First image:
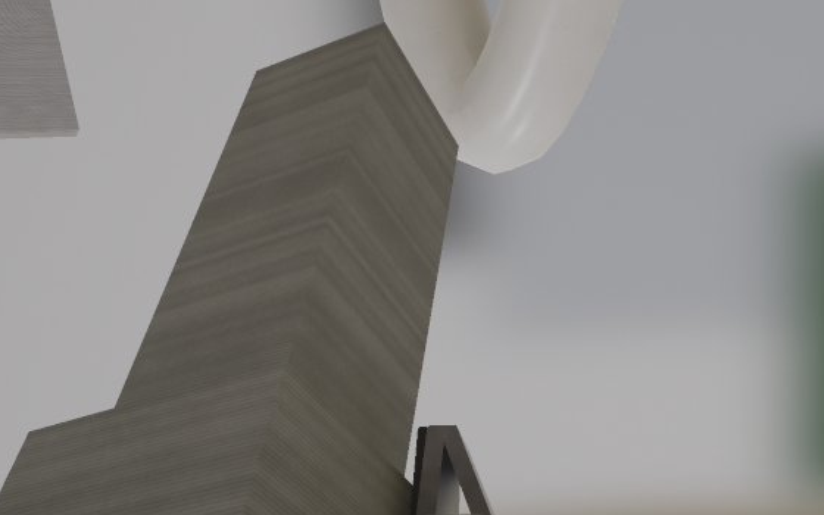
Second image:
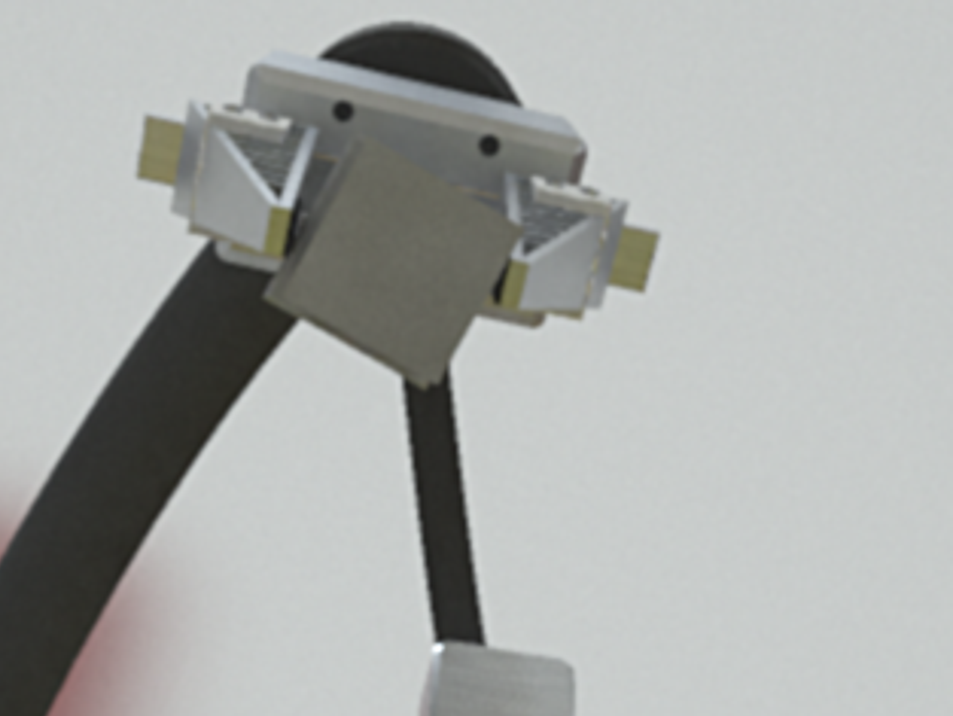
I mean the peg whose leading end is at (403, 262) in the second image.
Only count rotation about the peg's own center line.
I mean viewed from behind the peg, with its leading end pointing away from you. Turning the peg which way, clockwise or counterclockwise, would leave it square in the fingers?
Clockwise
